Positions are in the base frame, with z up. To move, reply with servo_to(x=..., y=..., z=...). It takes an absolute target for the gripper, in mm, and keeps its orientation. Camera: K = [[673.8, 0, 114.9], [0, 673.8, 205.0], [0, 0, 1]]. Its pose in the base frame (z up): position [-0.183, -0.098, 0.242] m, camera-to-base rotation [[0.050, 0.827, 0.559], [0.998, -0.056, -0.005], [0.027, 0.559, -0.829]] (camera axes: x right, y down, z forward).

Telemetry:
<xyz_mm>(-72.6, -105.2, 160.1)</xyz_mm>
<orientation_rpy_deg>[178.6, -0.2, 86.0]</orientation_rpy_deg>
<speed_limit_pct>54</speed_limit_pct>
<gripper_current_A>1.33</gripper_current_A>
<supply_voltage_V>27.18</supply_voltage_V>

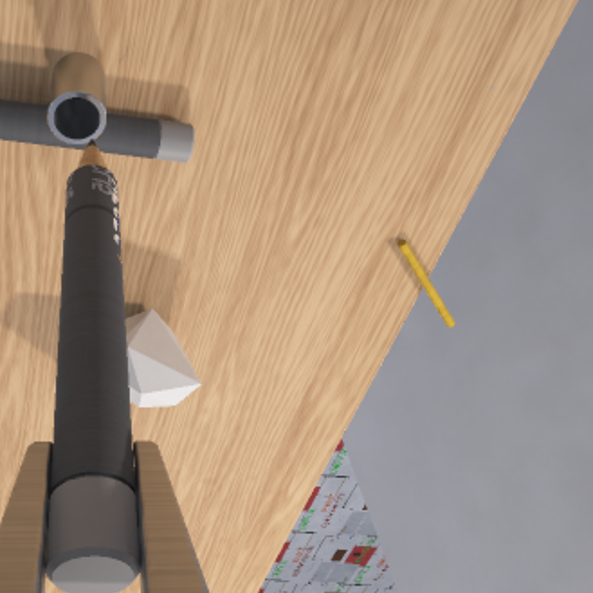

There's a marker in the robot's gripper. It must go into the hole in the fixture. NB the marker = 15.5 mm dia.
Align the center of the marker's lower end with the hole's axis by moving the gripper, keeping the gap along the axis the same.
servo_to(x=-78.0, y=-109.9, z=160.1)

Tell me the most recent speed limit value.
54%

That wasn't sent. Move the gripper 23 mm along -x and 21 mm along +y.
servo_to(x=-95.6, y=-84.2, z=160.1)
